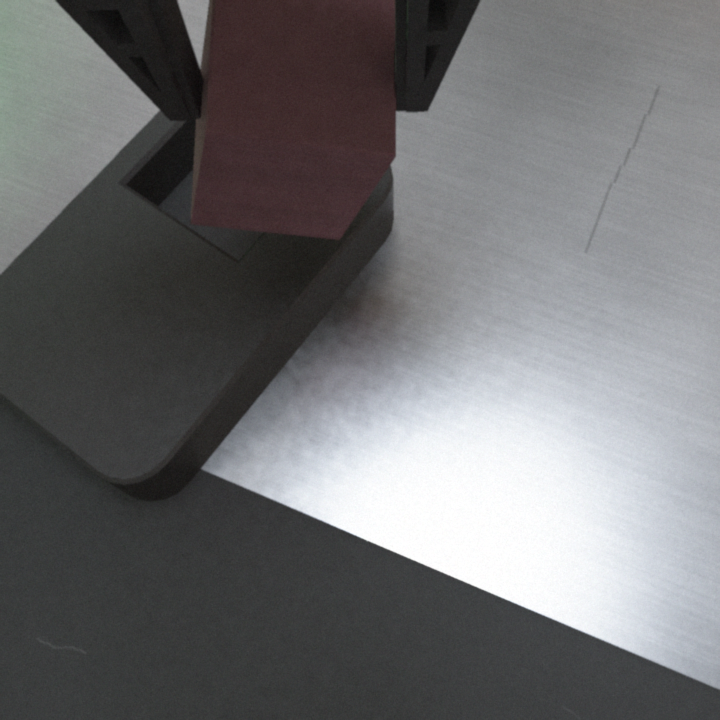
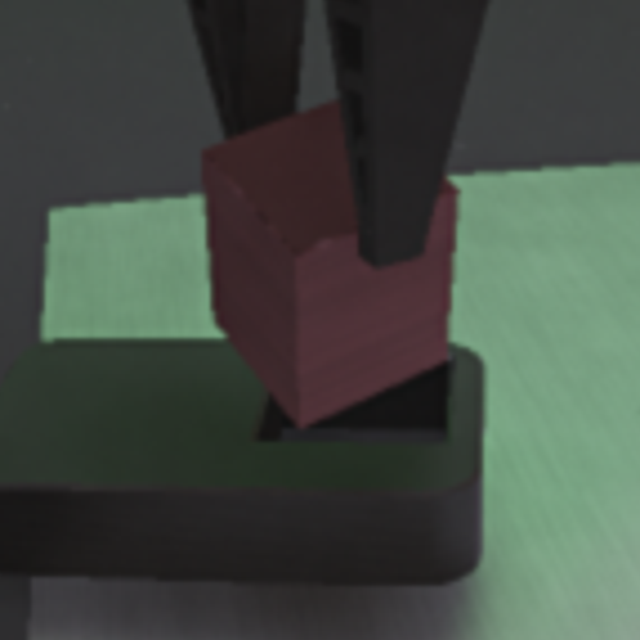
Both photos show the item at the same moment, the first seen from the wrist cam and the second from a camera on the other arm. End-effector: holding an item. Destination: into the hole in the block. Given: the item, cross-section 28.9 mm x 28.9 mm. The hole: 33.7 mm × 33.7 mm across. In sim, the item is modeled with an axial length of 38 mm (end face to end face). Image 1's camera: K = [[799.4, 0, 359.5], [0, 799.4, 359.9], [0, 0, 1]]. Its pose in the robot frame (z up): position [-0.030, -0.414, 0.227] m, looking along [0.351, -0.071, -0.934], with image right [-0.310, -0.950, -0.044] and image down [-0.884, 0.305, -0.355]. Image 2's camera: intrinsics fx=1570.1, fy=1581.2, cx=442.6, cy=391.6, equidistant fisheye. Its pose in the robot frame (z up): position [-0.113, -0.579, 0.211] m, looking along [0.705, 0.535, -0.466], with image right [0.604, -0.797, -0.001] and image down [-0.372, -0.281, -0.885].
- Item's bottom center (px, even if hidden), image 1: (268, 163)
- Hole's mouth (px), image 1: (227, 166)
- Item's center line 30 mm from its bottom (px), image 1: (296, 83)
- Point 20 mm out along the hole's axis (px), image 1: (208, 109)
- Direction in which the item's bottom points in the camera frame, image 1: [-0.26, 0.20, 0.94]
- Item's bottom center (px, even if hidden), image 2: (328, 341)
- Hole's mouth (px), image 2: (357, 394)
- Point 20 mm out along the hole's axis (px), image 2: (354, 295)
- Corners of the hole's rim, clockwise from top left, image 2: (278, 353), (450, 355), (445, 441), (255, 438)
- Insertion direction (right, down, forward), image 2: [0.00, 0.88, 0.47]
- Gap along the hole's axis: 20 mm
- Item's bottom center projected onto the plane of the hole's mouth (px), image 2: (332, 443)
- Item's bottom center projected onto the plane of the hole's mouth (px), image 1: (282, 215)
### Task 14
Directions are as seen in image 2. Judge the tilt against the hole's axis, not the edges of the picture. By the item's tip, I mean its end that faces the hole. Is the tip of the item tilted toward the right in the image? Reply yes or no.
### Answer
no
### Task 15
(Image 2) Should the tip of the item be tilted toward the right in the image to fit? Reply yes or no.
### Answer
yes
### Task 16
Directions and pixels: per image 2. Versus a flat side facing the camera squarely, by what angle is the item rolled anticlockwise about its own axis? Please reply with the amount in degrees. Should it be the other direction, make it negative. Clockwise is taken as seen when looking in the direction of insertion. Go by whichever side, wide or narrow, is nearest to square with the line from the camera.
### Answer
31.9
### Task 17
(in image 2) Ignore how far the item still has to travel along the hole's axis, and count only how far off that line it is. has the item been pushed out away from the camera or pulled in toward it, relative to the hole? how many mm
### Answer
pulled in toward the camera, 18 mm
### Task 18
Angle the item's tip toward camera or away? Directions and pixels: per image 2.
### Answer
toward
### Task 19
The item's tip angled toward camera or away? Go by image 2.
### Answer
away
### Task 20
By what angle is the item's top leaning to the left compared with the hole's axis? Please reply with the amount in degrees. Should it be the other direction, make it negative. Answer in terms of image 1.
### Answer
-14.2
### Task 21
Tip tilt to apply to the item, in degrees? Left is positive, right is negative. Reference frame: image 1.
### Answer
-14.2°
